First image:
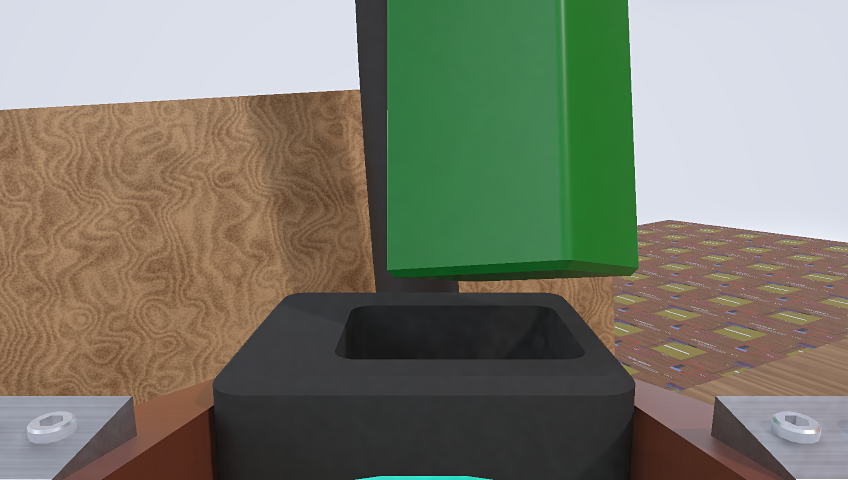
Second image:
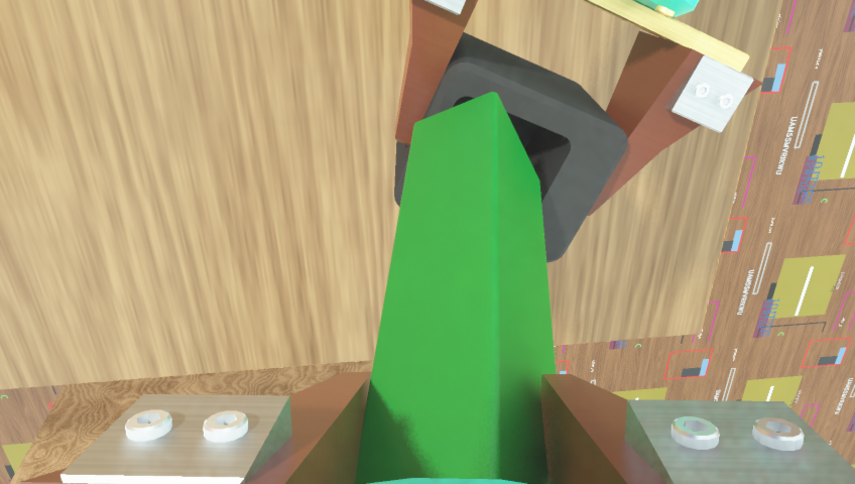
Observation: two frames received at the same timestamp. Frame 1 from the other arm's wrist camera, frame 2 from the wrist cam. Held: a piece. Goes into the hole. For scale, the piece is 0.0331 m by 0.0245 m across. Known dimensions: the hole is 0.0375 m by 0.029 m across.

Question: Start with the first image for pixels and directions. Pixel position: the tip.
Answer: [510, 276]

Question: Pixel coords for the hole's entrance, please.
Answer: [456, 328]

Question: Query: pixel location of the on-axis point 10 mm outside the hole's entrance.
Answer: [456, 270]

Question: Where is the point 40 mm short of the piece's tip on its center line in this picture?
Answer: [506, 36]

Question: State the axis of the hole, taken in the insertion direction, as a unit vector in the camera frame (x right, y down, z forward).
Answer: [0.00, 0.99, 0.17]

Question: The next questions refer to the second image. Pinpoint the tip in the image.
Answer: [478, 152]

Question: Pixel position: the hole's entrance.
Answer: [496, 160]

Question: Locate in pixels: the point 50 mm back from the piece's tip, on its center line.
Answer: [474, 281]

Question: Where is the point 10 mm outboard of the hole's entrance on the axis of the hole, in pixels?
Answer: [501, 173]

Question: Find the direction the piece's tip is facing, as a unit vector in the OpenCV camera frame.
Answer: [0.08, -0.67, 0.73]

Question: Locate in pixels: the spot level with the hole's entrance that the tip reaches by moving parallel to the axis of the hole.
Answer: [475, 141]

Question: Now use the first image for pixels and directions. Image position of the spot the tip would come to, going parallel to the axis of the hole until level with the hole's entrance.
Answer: [509, 334]

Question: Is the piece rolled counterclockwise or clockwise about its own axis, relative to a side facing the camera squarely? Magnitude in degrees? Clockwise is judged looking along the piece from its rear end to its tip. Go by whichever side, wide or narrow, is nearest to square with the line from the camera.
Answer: clockwise, 32°

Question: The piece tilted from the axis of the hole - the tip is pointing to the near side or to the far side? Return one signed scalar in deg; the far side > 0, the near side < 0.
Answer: -16

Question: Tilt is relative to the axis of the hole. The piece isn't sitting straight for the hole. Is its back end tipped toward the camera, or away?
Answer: Away

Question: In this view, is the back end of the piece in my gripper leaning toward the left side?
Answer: Yes

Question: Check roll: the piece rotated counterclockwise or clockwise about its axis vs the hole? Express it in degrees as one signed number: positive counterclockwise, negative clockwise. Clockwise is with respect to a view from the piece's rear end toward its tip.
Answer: -40

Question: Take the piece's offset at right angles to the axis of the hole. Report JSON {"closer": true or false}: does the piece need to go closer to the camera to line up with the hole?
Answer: {"closer": false}

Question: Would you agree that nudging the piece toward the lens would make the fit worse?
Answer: Yes

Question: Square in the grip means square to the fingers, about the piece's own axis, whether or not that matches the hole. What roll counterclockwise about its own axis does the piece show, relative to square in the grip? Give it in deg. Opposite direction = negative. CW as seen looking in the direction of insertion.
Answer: 25

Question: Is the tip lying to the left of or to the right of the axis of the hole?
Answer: right

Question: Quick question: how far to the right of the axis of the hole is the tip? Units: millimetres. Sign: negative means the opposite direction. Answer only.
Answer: 8.8

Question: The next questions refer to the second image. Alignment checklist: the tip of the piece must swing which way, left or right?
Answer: left

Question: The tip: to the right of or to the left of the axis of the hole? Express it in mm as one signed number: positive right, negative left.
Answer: -4.3

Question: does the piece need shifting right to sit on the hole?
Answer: yes
